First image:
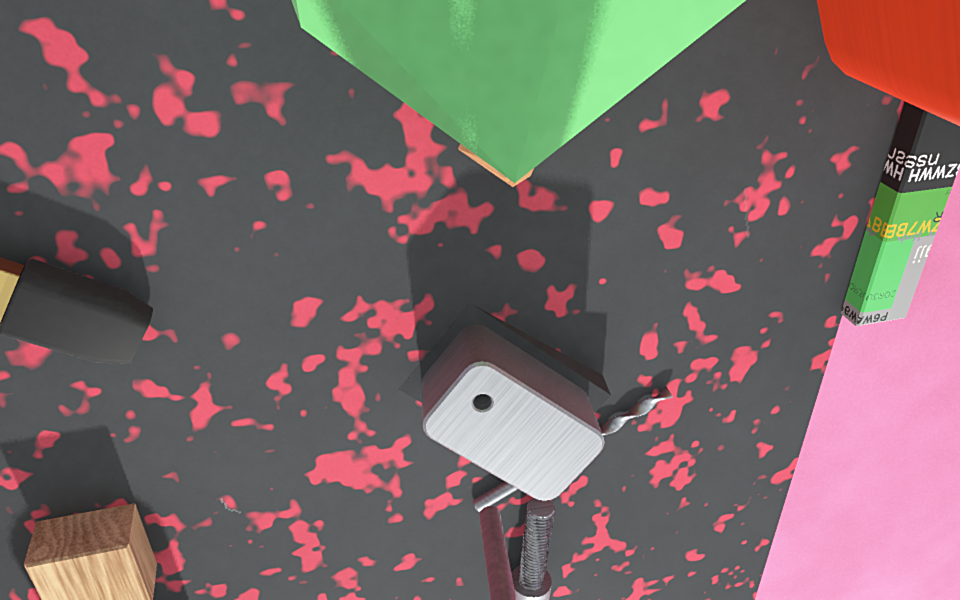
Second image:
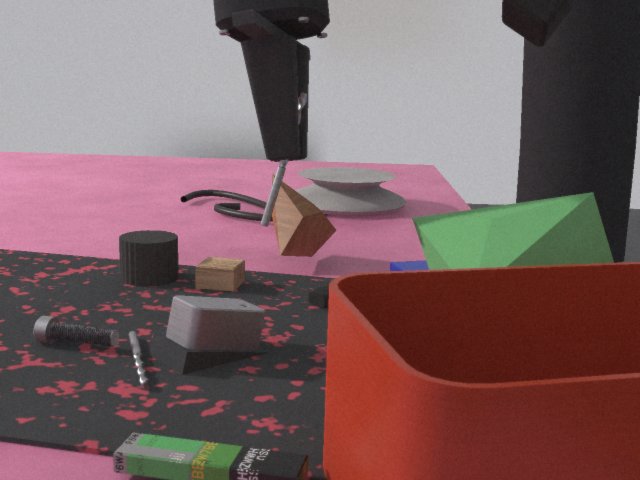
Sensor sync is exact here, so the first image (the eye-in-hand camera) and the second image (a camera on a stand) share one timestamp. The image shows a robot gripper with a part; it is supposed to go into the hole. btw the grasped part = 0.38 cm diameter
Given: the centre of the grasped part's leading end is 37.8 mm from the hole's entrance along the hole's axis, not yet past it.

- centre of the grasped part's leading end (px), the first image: (489, 513)
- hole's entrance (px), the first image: (482, 402)
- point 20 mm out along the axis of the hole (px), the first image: (490, 457)
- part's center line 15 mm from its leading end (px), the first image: (498, 569)
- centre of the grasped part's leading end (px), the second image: (264, 225)
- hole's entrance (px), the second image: (244, 305)
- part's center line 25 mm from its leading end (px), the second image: (280, 173)
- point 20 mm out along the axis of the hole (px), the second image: (252, 263)
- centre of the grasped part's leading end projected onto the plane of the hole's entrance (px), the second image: (248, 305)
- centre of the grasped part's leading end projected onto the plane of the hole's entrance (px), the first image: (474, 398)
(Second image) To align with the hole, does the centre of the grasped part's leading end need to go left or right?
left
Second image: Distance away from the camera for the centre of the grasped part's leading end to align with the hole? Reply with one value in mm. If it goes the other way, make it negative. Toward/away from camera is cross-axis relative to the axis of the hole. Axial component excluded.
-1.5
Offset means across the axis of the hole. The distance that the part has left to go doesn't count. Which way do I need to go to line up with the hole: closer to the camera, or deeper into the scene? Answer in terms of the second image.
Closer to the camera.
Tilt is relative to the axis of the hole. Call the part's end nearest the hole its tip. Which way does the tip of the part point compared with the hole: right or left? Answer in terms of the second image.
Left
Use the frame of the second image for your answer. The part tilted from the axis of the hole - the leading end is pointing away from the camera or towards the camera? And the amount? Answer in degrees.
2° away
